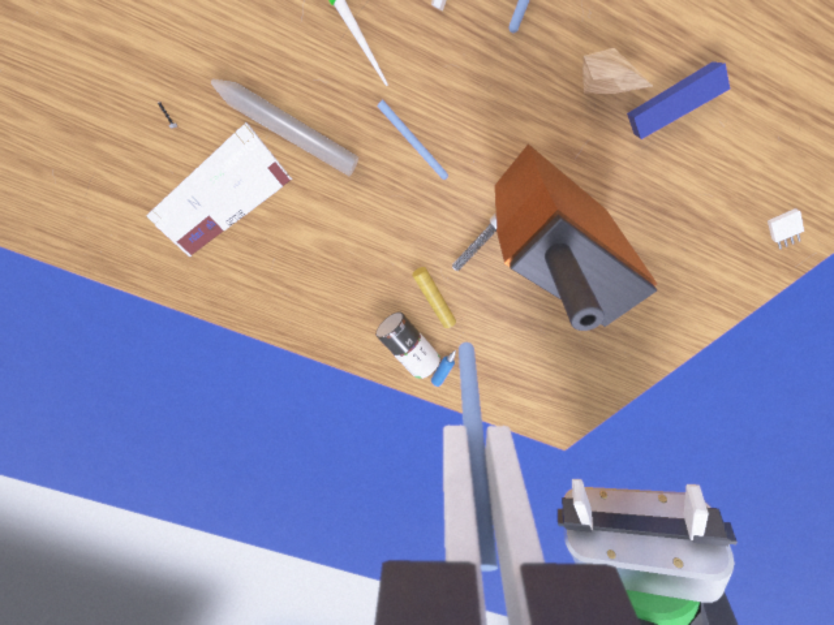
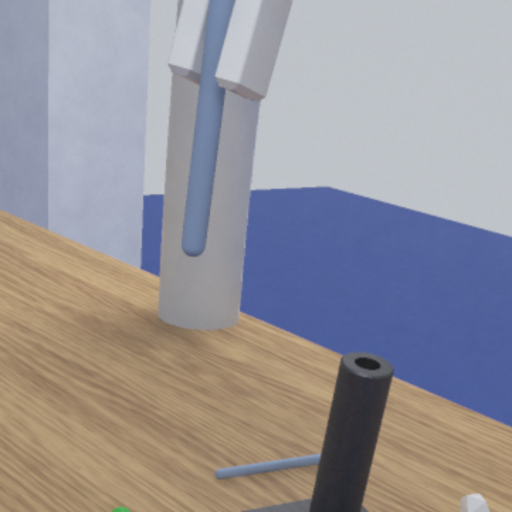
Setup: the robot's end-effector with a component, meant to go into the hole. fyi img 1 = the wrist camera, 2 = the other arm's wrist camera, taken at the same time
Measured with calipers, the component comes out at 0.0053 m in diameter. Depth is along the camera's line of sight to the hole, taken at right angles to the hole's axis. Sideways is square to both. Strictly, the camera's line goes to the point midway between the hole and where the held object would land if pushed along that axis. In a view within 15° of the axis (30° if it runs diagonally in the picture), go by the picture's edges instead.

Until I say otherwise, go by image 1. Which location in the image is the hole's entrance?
(587, 320)
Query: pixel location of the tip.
(465, 344)
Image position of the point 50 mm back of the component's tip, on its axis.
(479, 499)
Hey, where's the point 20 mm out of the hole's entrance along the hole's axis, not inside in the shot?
(607, 363)
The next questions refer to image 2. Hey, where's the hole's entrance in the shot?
(367, 363)
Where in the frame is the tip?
(192, 256)
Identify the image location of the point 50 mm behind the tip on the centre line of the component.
(221, 17)
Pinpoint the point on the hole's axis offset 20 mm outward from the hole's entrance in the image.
(387, 276)
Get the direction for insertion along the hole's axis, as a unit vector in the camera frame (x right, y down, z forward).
[-0.18, 0.87, 0.47]
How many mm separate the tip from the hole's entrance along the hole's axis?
10.7 mm
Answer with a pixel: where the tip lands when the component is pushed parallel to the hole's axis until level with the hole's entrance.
(186, 300)
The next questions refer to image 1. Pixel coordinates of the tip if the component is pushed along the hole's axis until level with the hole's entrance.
(464, 322)
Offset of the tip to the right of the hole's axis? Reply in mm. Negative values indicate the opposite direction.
-42.1
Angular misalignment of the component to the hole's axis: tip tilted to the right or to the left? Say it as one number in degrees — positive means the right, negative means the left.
0.0
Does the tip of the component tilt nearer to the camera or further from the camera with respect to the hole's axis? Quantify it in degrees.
0.0°
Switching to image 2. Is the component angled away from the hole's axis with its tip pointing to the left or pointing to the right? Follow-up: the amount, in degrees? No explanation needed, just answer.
0.0°
